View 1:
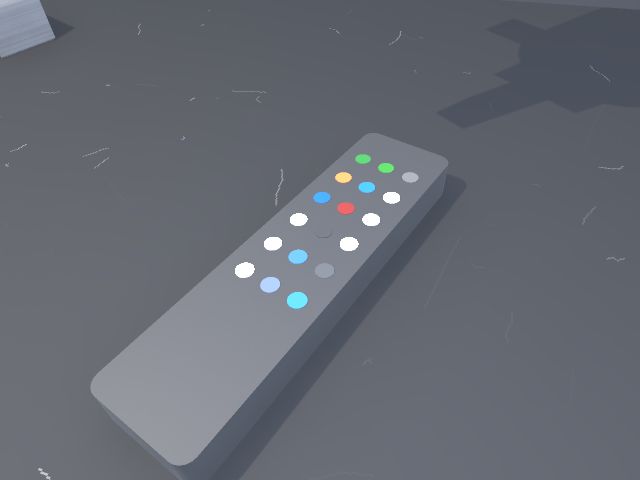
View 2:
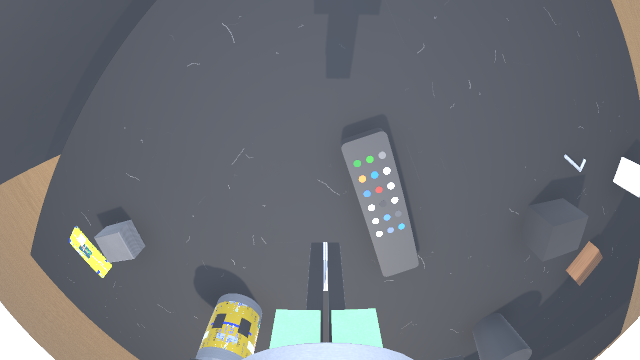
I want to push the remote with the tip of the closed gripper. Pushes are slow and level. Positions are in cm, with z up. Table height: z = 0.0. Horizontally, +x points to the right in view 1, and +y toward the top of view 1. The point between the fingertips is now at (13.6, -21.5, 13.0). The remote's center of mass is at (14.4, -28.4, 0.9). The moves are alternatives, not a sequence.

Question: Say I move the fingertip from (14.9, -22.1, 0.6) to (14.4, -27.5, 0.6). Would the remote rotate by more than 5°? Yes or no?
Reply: Yes

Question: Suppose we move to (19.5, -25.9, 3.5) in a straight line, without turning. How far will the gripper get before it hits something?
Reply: All the way

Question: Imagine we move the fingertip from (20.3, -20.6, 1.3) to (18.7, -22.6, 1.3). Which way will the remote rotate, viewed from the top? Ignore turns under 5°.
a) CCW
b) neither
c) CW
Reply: b

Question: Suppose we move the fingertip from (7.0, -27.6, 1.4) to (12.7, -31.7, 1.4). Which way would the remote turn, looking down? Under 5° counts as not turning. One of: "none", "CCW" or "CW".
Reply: CCW

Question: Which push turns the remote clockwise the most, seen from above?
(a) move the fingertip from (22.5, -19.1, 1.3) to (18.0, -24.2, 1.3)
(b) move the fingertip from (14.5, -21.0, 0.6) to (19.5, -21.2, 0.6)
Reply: (b)

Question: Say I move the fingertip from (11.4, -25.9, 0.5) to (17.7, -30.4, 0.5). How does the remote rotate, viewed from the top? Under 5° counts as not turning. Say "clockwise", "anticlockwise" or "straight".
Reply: clockwise
